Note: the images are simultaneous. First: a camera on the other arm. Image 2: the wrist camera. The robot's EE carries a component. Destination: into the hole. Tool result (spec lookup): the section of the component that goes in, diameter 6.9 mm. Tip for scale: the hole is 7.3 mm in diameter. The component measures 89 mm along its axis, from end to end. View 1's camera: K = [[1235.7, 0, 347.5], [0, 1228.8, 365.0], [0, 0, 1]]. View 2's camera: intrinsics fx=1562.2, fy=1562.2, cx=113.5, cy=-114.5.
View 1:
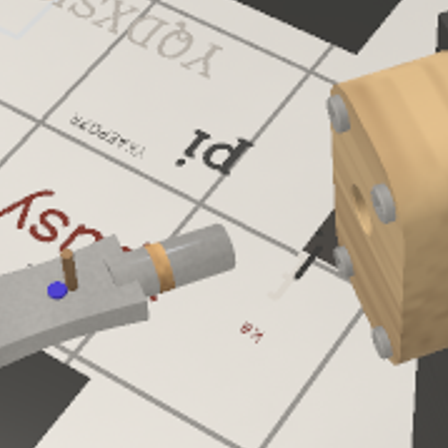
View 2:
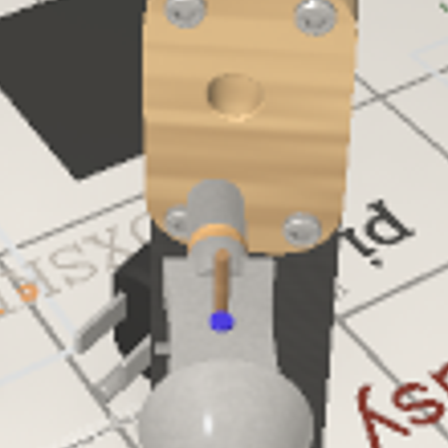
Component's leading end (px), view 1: (226, 245)
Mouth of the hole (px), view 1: (361, 210)
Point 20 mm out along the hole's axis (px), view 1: (230, 253)
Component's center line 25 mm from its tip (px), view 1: (56, 301)
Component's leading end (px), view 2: (215, 201)
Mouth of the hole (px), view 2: (234, 96)
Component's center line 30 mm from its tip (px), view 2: (222, 374)
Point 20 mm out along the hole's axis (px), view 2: (226, 201)
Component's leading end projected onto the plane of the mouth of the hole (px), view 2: (224, 95)
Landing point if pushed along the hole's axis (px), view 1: (358, 202)

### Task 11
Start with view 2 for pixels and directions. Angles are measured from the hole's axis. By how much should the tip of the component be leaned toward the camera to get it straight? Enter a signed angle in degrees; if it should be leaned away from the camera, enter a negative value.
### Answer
7°

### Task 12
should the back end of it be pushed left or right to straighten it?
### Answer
left

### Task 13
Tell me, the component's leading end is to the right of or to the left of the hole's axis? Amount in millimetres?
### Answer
Left, 1.4 mm

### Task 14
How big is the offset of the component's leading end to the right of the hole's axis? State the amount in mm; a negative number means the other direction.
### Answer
-1.4
